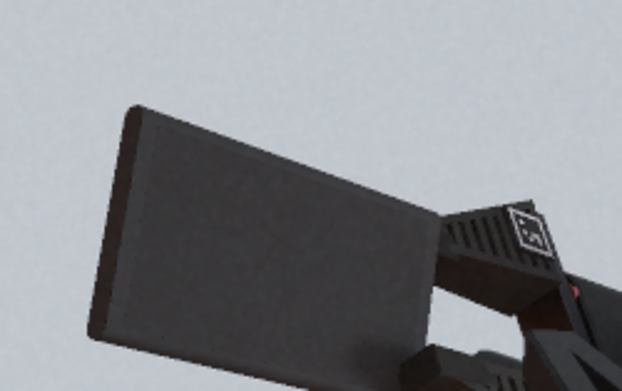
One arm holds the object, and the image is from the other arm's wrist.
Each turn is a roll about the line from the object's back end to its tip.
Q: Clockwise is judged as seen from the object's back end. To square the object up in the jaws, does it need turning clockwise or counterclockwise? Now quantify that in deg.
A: 30 degrees clockwise
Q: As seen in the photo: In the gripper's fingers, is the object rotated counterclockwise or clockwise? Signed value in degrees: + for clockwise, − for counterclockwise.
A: 30
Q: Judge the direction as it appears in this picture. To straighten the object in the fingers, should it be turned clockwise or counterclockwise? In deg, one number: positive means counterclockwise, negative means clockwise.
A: 30
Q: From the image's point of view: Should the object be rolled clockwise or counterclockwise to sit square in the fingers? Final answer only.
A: counterclockwise
